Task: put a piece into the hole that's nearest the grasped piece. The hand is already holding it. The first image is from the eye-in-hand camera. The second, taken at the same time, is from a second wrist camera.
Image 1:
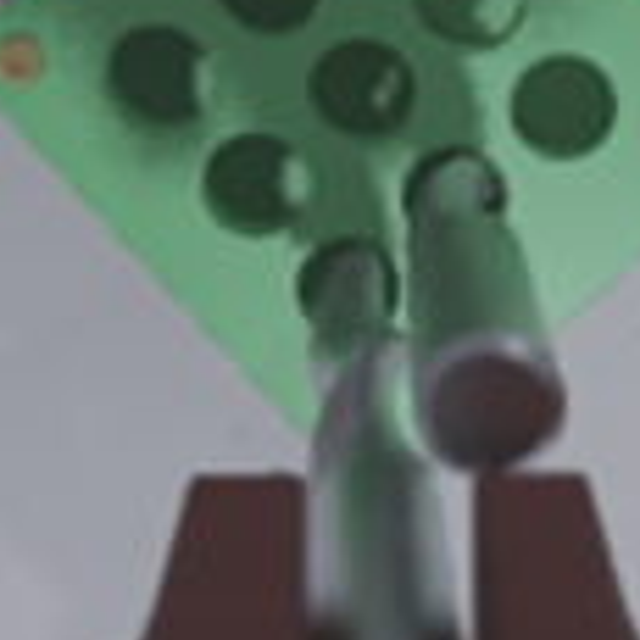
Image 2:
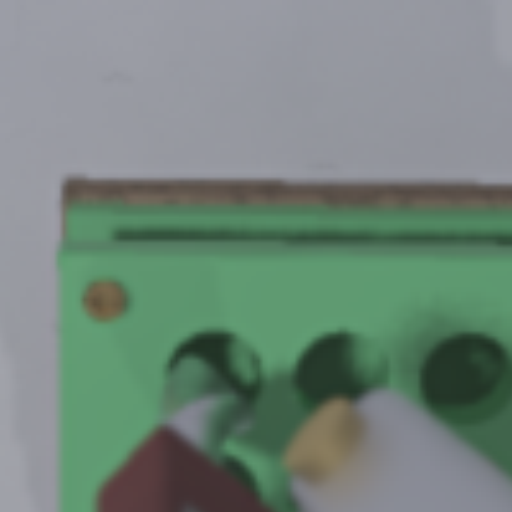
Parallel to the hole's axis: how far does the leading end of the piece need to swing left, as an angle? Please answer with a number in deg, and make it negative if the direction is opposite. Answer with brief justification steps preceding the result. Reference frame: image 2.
Leading end at (210, 395)
10 mm back along its center line: (205, 419)
If it were straight, that would be at (213, 422)
The difference has a component of 8.0 px left
At about 9.08 px/mm, that's 8.0 / 9.08 = 0.9 mm
Its tail end leans asin(0.9 / 10) = 5° that way, so its leading end points right
Answer: 5
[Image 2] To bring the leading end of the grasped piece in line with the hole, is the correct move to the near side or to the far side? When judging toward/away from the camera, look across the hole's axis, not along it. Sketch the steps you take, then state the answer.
Image 2: leading end at (210, 395), hole at (214, 376)
Image 1: leading end at (359, 294), hole at (348, 288)
Let g be the gap along the axis, d the offset away from image 2's camera, and s the offset to the right in image 2
s ≈ -0.7 mm
In image 2 it looks 2.0 mm out along the axis: 0.29 g + 0.96 d + 0.01 s = 2.0
In image 1 it looks 0.5 mm out along the axis: 0.27 g - 0.77 d - 0.58 s = 0.5
Solving: g = 3.4 mm, d = 1.1 mm
Answer: Near side
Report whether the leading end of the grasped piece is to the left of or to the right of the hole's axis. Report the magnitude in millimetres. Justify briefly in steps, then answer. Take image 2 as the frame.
Leading end at (210, 395), hole at (214, 376)
Gap along the axis ≈ 3.4 mm
Pushed straight in, it lands at (209, 386)
Its miss has a component of 5.8 px left
Scale that way ≈ 8.48 px/mm
Offset = 5.8 / 8.48 = 0.7 mm
Answer: Left, 0.7 mm
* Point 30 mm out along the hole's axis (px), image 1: (342, 376)
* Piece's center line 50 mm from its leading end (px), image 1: (375, 515)
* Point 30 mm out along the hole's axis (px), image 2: (225, 464)
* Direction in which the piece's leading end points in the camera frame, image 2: [0.07, -0.22, 0.97]
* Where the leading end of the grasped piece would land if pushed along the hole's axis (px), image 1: (359, 285)
